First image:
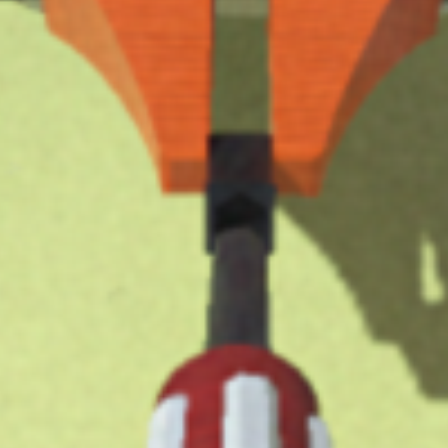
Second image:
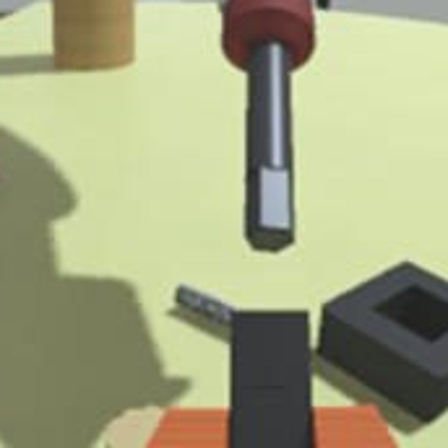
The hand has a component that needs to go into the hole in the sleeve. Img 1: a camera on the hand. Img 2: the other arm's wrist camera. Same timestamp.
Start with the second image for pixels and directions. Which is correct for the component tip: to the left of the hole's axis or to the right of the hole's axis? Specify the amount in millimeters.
right, 0.1 mm
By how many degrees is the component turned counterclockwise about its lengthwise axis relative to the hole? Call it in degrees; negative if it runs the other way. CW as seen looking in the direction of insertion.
-17
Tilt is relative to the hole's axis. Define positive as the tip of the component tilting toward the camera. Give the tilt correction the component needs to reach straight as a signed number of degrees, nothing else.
-2
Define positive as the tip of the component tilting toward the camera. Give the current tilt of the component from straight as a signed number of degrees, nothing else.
2
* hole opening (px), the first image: (240, 219)
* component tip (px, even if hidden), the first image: (239, 250)
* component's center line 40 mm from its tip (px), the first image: (237, 422)
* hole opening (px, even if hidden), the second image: (270, 327)
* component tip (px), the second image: (270, 242)
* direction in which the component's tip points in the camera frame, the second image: [0.00, 0.89, -0.45]
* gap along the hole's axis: 12.1 mm
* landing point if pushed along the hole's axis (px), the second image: (270, 326)
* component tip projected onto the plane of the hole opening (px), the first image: (239, 216)
